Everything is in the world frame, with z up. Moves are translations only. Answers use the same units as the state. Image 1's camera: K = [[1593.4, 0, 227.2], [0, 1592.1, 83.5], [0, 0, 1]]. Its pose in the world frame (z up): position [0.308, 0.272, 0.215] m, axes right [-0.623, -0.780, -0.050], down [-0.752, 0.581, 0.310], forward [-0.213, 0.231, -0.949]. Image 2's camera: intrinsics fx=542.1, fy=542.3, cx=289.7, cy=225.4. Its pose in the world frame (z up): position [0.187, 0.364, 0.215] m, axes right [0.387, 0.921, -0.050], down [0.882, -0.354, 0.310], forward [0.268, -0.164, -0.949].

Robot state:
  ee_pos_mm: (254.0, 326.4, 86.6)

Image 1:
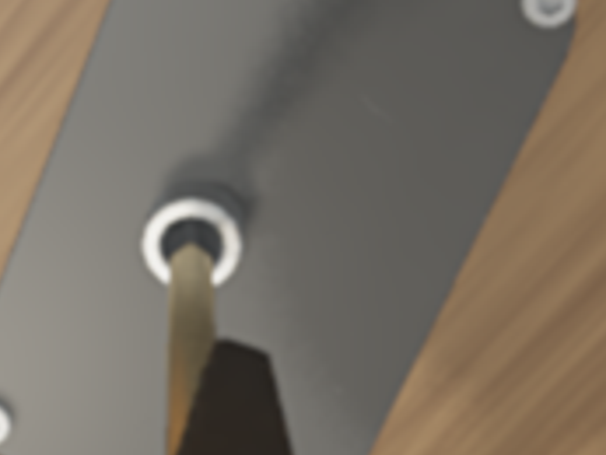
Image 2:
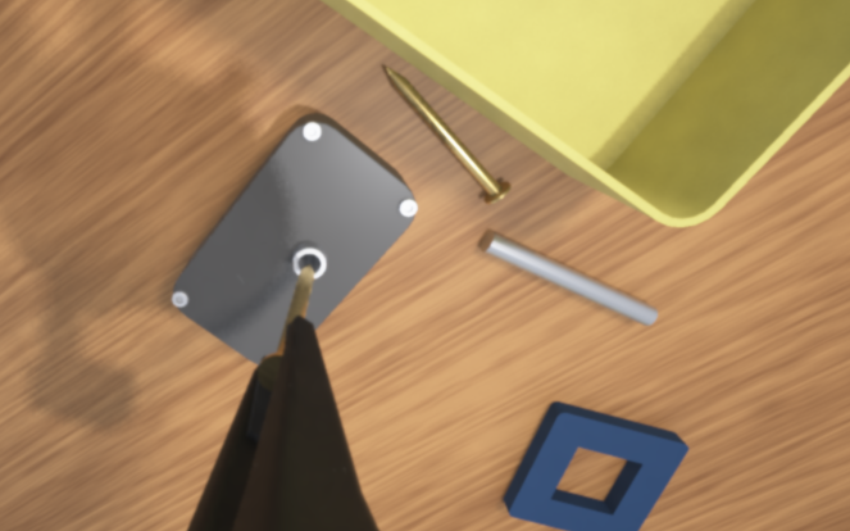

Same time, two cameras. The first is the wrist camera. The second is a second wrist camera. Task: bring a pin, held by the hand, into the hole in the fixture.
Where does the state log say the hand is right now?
(254.0, 326.4, 86.6)
